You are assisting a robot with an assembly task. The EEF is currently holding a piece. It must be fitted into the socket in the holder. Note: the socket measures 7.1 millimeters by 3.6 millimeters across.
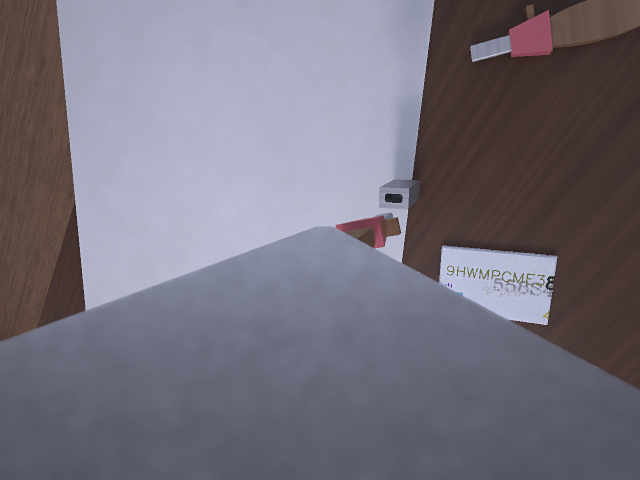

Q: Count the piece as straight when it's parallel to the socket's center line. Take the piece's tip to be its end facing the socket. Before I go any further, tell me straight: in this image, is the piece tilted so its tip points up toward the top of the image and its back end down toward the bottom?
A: Yes
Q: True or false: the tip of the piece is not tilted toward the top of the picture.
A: False
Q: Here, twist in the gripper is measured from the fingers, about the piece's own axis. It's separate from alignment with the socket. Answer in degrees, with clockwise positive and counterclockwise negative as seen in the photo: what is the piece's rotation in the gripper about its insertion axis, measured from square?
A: -14.7°
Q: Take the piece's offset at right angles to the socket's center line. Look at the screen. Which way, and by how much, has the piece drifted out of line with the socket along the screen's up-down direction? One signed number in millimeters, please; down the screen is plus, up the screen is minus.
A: +4.6 mm
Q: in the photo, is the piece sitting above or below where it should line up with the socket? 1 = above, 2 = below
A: 2
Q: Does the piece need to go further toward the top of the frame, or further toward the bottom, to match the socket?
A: Further toward the top
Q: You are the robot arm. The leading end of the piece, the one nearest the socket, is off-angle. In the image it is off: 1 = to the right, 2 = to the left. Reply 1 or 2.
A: 1
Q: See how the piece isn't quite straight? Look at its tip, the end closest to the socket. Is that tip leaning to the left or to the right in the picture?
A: Right
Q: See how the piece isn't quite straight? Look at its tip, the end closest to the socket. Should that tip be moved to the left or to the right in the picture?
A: Left
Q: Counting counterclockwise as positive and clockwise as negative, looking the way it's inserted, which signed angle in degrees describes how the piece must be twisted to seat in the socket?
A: -14.8°
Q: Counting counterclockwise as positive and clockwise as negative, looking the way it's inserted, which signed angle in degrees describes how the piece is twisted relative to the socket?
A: 14.8°
